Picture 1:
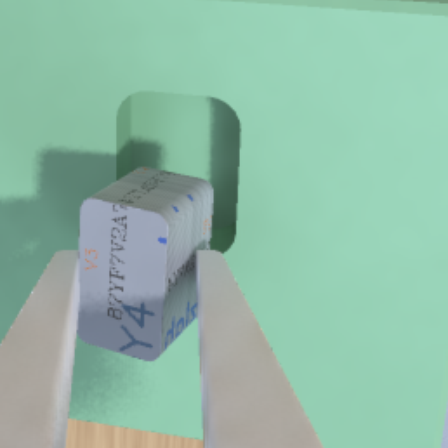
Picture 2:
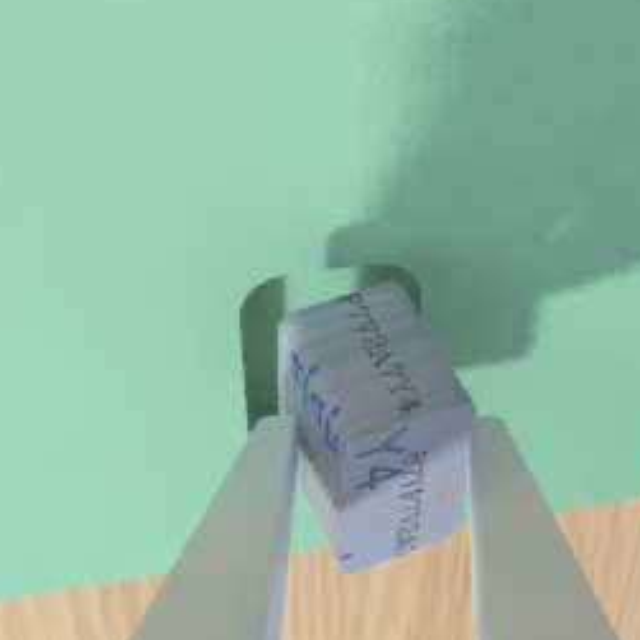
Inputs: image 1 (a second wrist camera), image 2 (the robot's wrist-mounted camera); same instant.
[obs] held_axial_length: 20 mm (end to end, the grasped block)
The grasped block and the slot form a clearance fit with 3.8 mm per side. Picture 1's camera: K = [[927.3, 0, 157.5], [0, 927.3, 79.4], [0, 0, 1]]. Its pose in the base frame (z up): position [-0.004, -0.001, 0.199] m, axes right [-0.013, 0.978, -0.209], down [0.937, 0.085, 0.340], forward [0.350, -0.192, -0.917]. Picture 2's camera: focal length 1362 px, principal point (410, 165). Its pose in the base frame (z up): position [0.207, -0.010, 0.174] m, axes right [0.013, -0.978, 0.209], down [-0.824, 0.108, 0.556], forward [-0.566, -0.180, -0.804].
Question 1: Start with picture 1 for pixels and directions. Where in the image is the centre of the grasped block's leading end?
(169, 240)
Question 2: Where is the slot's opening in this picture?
(176, 176)
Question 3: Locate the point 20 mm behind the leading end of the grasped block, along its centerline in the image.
(121, 279)
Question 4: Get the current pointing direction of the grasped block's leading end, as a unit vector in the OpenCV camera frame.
[0.42, -0.18, 0.89]
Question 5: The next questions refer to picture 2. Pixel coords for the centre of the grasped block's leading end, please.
(339, 367)
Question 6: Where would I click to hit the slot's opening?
(332, 368)
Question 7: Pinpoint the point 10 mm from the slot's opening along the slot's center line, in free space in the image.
(345, 420)
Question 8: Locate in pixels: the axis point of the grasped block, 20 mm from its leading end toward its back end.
(405, 489)
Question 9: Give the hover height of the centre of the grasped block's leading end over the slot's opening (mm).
9 mm
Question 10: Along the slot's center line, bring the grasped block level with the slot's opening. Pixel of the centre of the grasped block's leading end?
(327, 320)
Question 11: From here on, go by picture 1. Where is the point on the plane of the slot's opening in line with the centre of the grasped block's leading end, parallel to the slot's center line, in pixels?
(178, 216)
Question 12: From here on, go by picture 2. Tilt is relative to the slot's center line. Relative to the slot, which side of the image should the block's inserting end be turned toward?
Right
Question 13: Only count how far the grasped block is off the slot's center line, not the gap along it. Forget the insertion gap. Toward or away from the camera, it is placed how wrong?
Too much toward the camera
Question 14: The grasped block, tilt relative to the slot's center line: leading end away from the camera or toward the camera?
toward
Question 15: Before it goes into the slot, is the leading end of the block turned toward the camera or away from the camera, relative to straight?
toward
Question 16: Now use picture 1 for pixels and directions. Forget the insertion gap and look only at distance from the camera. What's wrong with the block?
Too far from the camera.
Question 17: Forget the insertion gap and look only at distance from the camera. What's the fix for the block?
Move it toward the camera.
